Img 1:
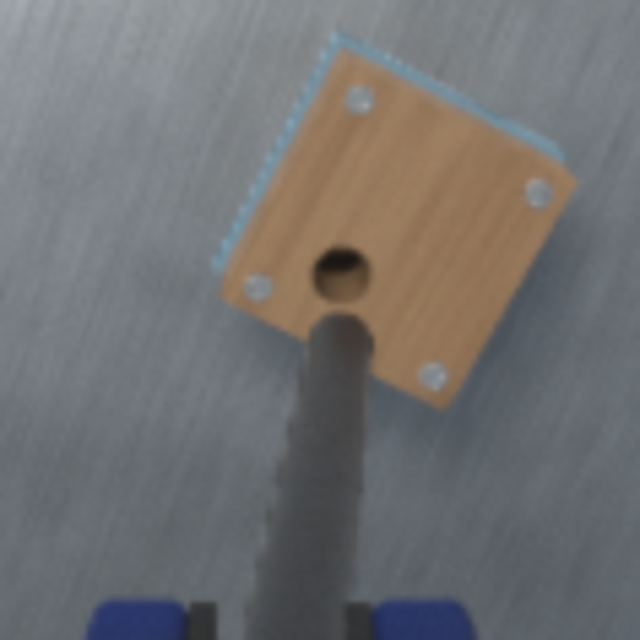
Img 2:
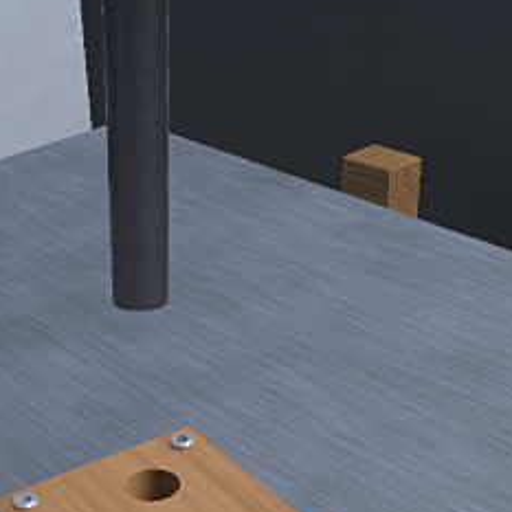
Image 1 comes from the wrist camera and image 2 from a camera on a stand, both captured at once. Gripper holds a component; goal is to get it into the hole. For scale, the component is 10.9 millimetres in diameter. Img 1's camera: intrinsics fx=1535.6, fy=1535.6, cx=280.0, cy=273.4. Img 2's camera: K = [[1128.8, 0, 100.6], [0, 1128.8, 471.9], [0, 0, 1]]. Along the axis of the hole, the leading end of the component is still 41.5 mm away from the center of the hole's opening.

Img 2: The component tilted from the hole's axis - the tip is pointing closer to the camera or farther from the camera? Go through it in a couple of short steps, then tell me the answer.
If it were straight, the component would be seen about 64° from end-on
It's seen about 67° from end-on
Its rear end leans 67 - 64 = 3° farther from the camera, so its tip points closer to the camera
Answer: Closer
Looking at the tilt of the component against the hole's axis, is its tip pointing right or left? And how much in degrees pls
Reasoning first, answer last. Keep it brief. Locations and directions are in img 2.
Tip at (140, 300)
30 mm back along its center line: (137, 139)
If it were straight, that would be at (129, 143)
The difference has a component of 8.6 px right
At about 5.76 px/mm, that's 8.6 / 5.76 = 1.5 mm
Its rear end leans asin(1.5 / 30) = 3° that way, so its tip points left
Answer: 3° left
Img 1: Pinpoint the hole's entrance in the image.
(341, 275)
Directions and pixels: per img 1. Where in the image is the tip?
(340, 343)
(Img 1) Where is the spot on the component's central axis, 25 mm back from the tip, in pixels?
(332, 391)
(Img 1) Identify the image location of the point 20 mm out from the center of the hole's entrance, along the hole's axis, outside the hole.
(346, 303)
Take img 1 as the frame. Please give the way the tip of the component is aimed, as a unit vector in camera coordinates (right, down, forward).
[0.08, -0.24, 0.97]
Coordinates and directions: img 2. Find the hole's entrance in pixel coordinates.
(152, 485)
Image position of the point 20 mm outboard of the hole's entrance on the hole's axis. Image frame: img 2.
(146, 403)
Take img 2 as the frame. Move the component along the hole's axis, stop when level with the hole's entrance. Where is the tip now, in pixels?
(153, 479)
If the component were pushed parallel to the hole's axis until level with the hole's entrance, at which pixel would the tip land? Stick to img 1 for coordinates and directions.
(332, 280)
